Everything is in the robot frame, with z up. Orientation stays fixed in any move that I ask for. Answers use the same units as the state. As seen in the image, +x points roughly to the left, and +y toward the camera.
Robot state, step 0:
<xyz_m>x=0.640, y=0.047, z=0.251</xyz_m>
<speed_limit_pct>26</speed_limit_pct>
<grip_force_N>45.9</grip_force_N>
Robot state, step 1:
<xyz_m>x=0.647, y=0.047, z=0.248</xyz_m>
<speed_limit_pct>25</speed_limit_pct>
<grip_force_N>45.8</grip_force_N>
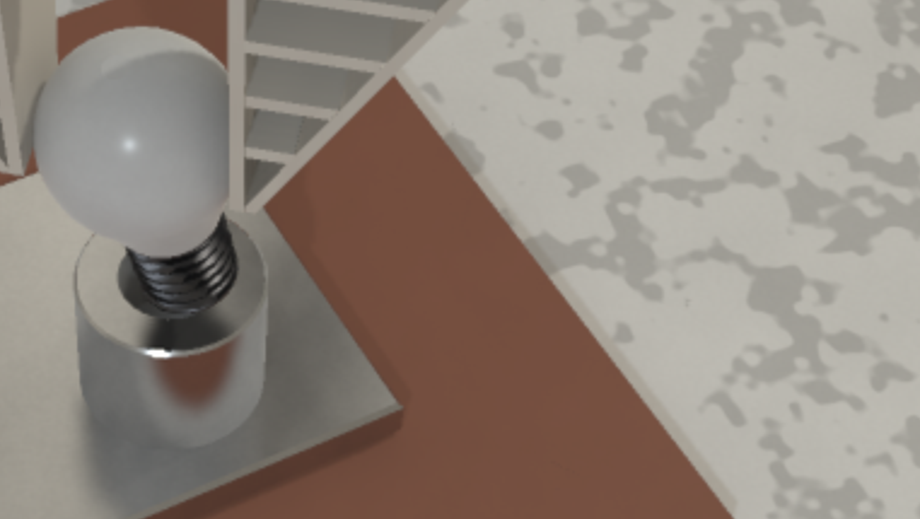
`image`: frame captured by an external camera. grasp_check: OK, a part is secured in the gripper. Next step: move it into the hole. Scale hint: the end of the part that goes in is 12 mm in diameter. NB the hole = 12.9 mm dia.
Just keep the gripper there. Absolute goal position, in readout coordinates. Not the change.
x=0.647, y=0.047, z=0.248
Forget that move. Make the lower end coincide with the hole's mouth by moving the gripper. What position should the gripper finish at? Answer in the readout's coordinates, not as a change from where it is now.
x=0.649, y=0.042, z=0.242
